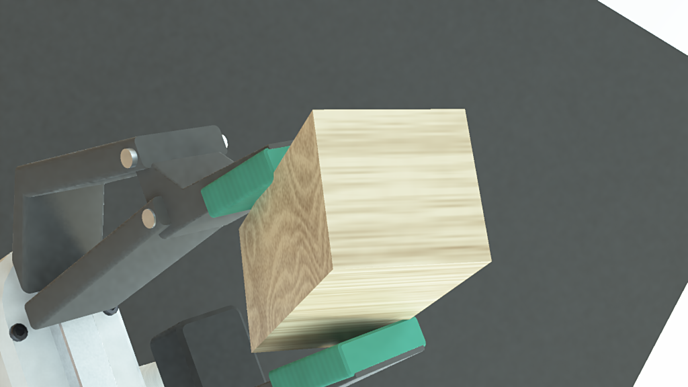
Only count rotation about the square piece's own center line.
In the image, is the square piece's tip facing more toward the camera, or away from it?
Toward
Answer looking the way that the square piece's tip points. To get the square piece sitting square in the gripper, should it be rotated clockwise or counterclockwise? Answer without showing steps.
Clockwise
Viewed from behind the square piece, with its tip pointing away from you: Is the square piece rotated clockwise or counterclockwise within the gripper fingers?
Counterclockwise
